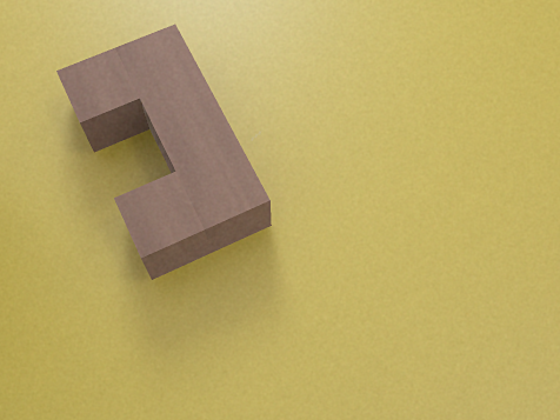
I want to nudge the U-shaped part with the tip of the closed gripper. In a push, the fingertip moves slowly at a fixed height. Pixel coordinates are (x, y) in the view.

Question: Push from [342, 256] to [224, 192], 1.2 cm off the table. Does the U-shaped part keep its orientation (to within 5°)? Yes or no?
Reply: Yes
